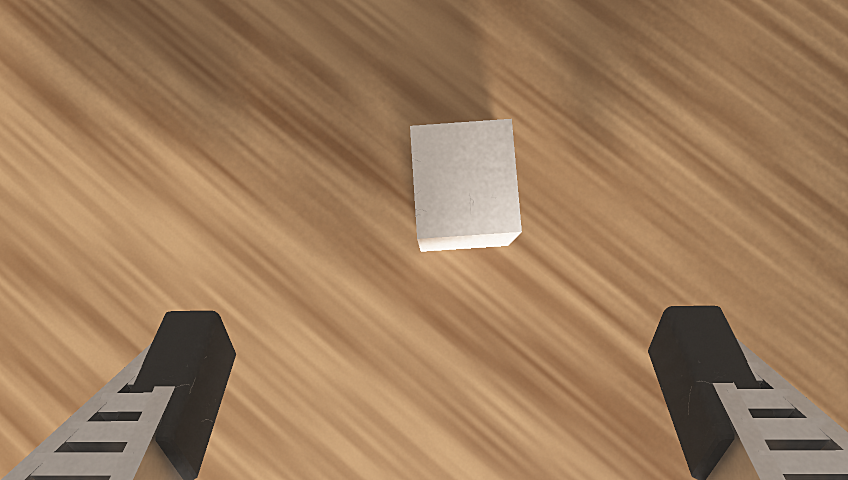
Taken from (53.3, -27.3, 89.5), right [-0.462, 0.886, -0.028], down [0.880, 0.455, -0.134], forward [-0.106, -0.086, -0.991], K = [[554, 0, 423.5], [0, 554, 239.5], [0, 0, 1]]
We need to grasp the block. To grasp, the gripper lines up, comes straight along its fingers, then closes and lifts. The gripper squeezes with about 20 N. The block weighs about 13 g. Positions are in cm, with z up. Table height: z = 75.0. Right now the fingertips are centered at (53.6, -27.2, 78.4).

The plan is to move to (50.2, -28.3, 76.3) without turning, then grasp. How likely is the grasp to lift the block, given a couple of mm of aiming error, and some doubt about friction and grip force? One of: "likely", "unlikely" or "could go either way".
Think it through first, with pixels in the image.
Open fingertips: (293, 183) and (639, 177)
Their height above the table: 1.3 cm
Way in: clear.
The fingers overlap it by 1.9 cm from their tips.
Width at the pads: 2.3 cm
Once gripped, the pads press on it head-on.
Weight: about 13 g
Center of mass: (462, 190)
The pads can hold that.
Answer: likely
